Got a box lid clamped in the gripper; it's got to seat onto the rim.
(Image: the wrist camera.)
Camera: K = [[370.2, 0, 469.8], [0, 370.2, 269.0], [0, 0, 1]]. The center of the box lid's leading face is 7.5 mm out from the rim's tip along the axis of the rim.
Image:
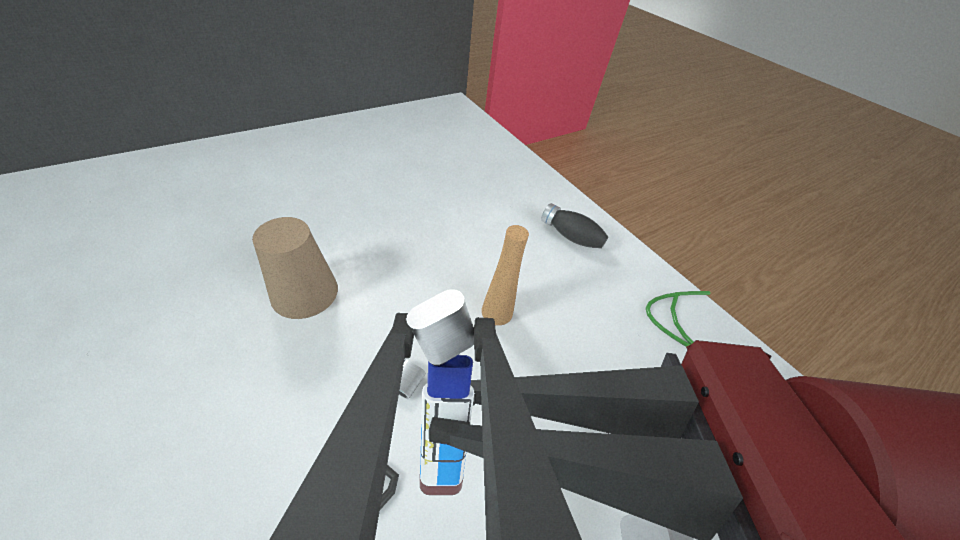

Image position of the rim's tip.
(450, 361)

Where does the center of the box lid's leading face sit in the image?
(451, 345)

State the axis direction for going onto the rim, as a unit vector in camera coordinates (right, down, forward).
[-0.09, 0.85, 0.52]

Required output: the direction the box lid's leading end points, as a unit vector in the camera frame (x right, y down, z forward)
[0.21, 0.71, 0.67]

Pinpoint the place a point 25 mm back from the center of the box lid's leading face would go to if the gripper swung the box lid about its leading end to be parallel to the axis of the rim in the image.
(455, 300)

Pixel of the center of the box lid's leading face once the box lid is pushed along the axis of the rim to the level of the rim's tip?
(450, 357)

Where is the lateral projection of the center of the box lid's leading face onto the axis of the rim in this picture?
(451, 348)

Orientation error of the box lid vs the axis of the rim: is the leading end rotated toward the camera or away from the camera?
Away

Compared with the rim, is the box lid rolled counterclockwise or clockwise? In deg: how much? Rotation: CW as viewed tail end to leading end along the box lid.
Counterclockwise, 23.2°

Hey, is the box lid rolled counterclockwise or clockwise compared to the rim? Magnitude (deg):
Counterclockwise, 23.2°

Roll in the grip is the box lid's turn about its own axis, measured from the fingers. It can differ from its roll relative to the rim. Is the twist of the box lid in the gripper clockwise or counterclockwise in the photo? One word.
counterclockwise

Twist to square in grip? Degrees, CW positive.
+26.8°

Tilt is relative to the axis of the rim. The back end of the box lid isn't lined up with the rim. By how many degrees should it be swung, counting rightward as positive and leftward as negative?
+17.0°

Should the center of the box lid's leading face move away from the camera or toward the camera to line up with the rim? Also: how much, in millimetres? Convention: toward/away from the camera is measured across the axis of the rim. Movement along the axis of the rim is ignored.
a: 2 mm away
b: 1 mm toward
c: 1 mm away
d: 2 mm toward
d

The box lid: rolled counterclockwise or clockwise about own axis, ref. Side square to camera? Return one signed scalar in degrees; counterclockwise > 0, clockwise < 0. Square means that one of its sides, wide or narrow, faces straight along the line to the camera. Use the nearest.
5.1
